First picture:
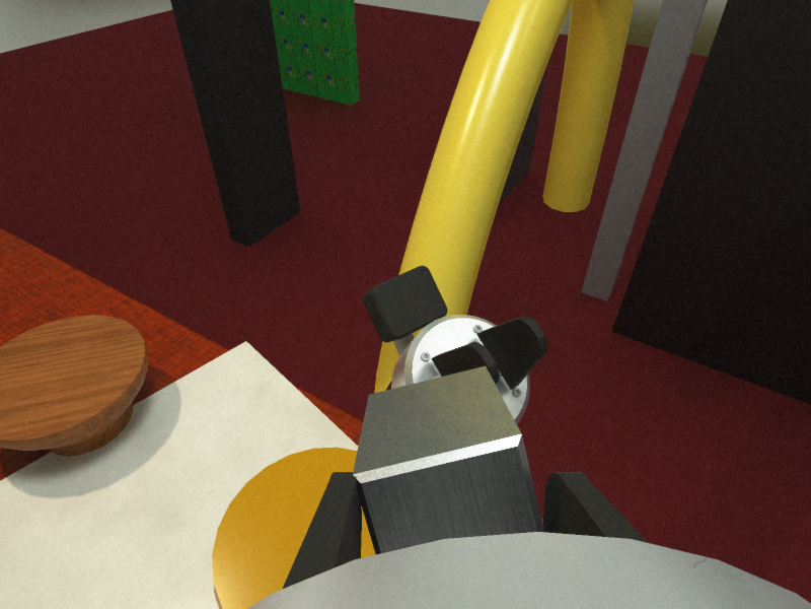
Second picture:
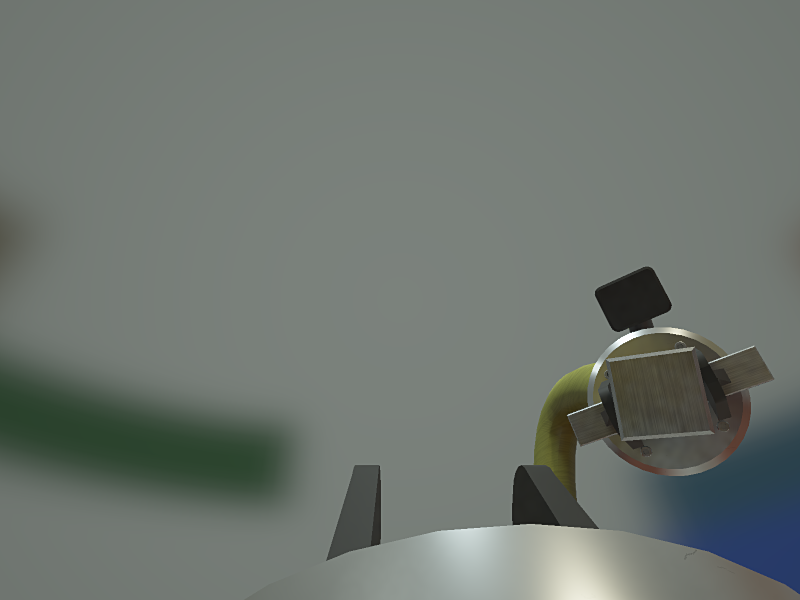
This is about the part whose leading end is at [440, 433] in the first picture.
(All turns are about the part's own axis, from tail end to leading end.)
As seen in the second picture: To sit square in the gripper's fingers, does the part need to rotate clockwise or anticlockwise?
anticlockwise
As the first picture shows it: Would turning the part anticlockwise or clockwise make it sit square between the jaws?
clockwise
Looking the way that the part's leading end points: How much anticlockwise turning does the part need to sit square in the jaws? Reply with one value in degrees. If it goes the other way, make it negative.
-14
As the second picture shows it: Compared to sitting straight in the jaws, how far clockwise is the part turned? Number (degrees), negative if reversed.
14
